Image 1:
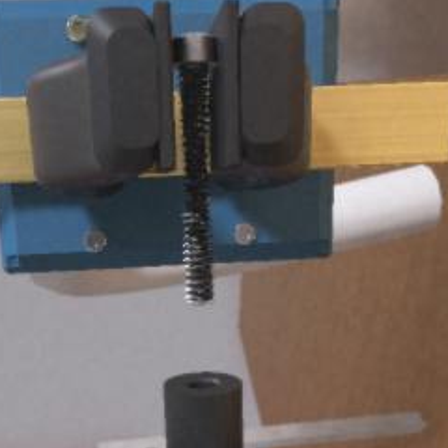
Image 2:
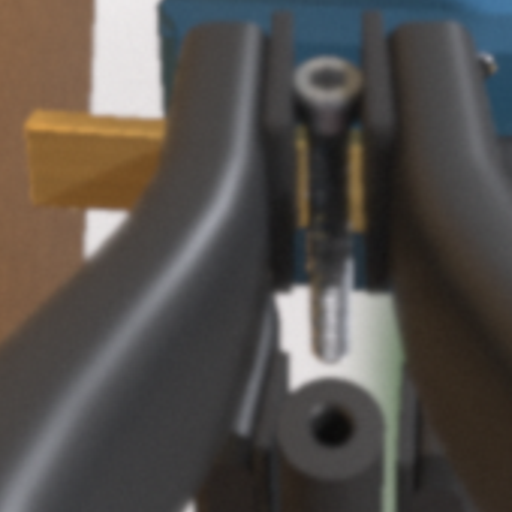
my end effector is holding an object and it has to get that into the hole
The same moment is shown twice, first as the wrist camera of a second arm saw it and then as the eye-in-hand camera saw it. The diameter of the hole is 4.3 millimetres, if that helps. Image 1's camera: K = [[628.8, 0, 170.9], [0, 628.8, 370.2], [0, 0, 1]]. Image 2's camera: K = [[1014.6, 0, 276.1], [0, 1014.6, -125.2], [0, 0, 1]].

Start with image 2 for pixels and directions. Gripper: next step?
It's lined up and straight, so guide it straight in.
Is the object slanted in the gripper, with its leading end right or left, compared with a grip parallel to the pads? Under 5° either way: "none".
none
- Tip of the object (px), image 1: [200, 302]
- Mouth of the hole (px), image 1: [202, 383]
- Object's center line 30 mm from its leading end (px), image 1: [192, 56]
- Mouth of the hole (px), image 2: [331, 425]
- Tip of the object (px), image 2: [330, 348]
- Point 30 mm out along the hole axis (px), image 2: [328, 200]
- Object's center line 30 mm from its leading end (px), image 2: [327, 97]
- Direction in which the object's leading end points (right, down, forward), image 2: [0.03, 0.89, 0.45]
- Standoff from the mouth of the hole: 0.0113 m
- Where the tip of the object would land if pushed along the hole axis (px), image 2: [331, 425]
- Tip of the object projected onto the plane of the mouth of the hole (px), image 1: [202, 383]
